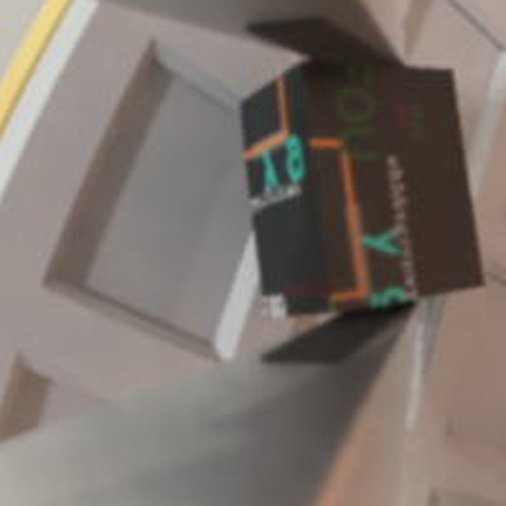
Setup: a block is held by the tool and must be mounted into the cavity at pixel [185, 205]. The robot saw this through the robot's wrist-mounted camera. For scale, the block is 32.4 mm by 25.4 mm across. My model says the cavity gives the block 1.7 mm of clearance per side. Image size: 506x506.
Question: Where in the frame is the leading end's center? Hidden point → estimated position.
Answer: (323, 203)

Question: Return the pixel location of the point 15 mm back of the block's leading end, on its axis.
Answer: (373, 187)

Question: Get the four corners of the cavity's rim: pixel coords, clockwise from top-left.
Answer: (157, 54), (296, 146), (222, 351), (57, 278)

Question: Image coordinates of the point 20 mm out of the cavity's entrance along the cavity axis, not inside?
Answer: (252, 198)

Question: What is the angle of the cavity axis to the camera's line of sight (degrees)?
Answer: 26°

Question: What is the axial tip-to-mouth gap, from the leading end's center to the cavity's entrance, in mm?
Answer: 8 mm

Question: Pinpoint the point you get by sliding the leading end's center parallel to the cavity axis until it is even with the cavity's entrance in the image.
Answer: (296, 206)

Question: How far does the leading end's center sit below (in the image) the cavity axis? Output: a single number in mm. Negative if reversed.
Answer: 2

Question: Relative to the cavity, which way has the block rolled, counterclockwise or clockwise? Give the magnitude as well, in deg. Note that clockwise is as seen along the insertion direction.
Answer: counterclockwise, 29°

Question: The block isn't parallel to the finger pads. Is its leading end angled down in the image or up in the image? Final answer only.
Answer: down

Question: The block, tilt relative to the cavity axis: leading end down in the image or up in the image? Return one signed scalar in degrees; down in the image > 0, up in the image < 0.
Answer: 7

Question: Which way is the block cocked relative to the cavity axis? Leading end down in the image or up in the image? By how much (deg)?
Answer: down, 7°

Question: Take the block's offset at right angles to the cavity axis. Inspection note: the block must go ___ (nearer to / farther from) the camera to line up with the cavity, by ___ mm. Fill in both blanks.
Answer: Nearer to, 20 mm

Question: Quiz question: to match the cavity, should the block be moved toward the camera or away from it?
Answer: Toward it

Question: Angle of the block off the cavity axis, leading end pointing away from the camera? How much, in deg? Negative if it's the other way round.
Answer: 7

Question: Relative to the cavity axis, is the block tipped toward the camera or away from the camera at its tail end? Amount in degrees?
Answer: toward, 7°
